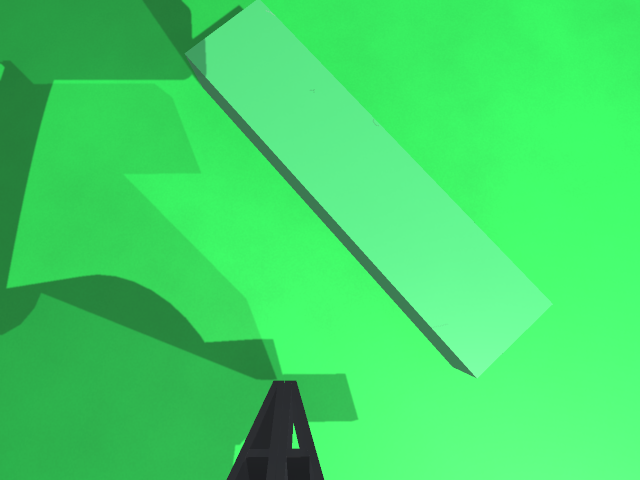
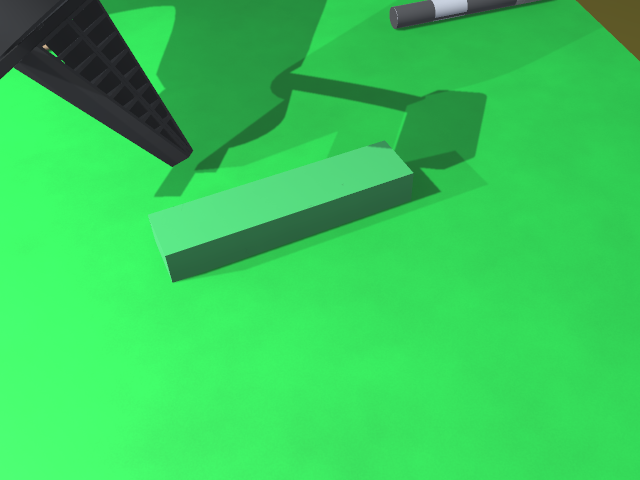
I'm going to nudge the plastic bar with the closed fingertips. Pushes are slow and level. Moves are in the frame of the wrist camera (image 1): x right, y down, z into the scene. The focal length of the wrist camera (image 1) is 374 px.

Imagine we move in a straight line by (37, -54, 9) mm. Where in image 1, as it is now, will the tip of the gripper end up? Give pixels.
(400, 224)

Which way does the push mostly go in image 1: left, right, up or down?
up

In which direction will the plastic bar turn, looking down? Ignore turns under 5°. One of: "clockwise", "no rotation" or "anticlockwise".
anticlockwise

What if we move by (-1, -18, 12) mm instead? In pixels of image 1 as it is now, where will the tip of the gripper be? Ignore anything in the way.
(286, 331)

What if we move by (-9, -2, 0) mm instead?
(255, 392)

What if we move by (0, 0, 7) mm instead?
(287, 389)
